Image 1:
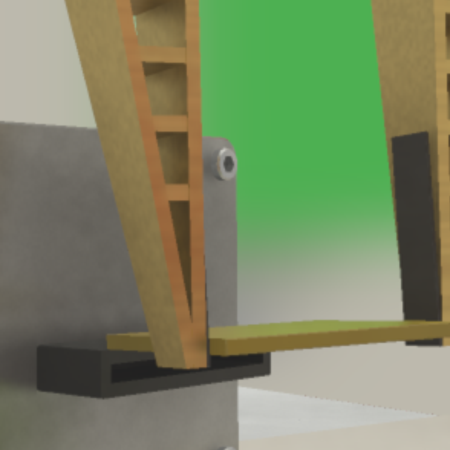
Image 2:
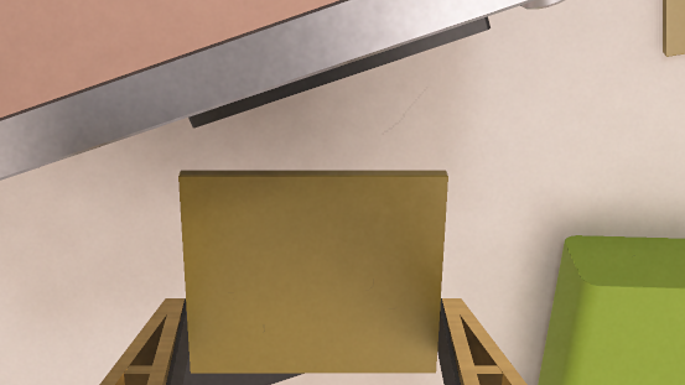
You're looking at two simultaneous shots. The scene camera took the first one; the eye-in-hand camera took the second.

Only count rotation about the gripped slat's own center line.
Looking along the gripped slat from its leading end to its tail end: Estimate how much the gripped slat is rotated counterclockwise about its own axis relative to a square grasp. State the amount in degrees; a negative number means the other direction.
0
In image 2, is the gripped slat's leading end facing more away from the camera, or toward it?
toward
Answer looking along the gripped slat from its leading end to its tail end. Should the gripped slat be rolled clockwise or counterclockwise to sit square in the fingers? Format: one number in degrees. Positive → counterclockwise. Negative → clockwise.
0
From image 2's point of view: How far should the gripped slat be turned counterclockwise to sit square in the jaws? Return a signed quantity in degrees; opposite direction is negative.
0
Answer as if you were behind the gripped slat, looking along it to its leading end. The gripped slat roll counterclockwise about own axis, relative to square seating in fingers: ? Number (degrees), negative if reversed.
0
